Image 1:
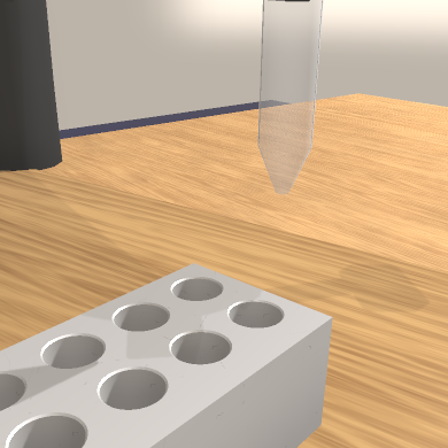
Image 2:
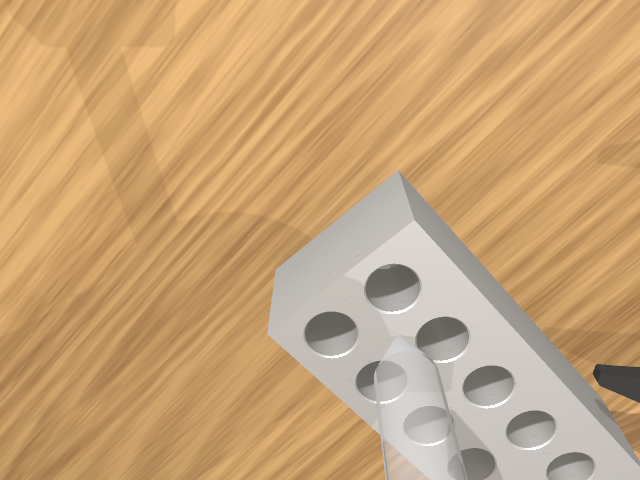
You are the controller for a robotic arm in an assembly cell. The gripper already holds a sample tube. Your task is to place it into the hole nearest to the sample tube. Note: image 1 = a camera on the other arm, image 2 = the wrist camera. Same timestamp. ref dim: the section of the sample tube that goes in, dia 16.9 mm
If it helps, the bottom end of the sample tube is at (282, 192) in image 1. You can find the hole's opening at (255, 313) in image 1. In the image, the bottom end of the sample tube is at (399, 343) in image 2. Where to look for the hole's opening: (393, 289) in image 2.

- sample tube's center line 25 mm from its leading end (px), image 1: (286, 114)
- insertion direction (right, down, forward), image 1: [0.00, 0.90, 0.44]
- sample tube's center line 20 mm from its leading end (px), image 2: (408, 389)
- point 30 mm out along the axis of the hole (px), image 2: (403, 339)
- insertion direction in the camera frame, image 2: [0.00, -0.44, 0.90]
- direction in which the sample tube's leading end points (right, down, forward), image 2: [0.00, -0.44, 0.90]
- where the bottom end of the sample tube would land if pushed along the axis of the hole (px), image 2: (385, 269)
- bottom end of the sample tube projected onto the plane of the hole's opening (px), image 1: (275, 307)
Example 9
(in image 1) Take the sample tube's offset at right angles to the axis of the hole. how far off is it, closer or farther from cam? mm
farther, 4.5 mm
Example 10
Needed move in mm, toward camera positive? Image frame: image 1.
4.5 mm
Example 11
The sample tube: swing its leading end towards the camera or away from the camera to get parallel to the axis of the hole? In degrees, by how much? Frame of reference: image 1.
0°
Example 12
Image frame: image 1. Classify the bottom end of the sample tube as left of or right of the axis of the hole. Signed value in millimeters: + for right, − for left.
7.0
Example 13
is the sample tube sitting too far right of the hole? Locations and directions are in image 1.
yes
